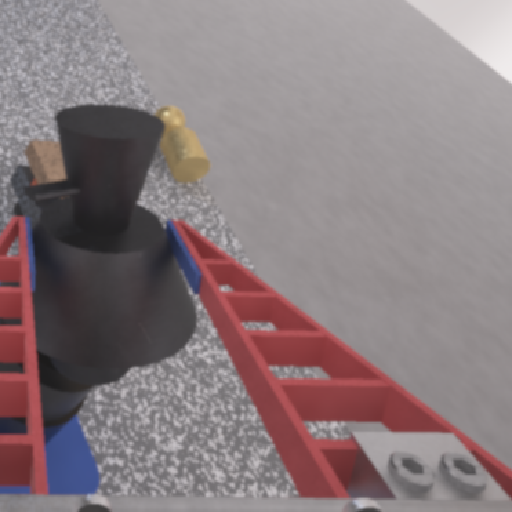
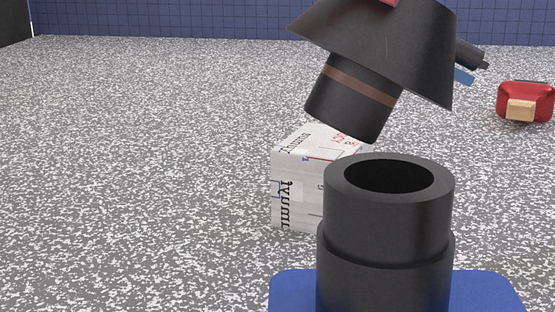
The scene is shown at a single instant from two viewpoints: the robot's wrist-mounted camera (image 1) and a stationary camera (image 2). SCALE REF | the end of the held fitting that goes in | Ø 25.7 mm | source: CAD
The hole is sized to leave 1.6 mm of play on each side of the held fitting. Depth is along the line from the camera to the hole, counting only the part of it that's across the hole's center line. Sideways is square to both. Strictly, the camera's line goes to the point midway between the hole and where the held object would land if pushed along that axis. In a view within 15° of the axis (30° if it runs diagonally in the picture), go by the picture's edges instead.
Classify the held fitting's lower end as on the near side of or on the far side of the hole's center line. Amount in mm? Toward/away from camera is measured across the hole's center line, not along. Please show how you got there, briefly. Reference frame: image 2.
Image 2: tip at (337, 126), hole at (388, 175)
Image 1: tip at (89, 355), hole at (56, 330)
Let g be the gap along the axis, d the offset away from image 2's camera, and s the offset to the right in image 2
s ≈ -16.7 mm
In image 2 it looks 14.4 mm out along the axis: 0.92 g + 0.39 d + 0.02 s = 14.4
In image 1 it looks 1.3 mm out along the axis: 0.65 g - 0.59 d + 0.47 s = 1.3
Solving: g = 15.4 mm, d = 1.5 mm
Answer: 1.5 mm to the far side
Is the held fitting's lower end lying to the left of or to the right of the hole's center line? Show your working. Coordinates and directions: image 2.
Tip at (337, 126), hole at (388, 175)
Gap along the axis ≈ 15.3 mm
Pushed straight in, it lands at (336, 171)
Its miss has a component of 51.9 px left
Scale that way ≈ 3.1 px/mm
Offset = 51.9 / 3.1 = 16.7 mm
Answer: left
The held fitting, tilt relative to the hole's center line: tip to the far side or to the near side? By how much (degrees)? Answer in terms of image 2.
14° to the near side
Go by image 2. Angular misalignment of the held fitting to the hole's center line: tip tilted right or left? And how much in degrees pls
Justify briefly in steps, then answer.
Tip at (337, 126)
30 mm back along its center line: (382, 41)
If it were straight, that would be at (340, 32)
The difference has a component of 41.7 px right
At about 3.29 px/mm, that's 41.7 / 3.29 = 12.7 mm
Its top leans asin(12.7 / 30) = 25° that way, so its tip points left
Answer: 25° left
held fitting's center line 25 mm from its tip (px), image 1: (95, 284)
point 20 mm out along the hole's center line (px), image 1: (82, 298)
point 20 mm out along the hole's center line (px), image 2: (392, 116)
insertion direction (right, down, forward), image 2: [0.01, 0.93, 0.36]
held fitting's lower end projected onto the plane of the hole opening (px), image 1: (68, 379)
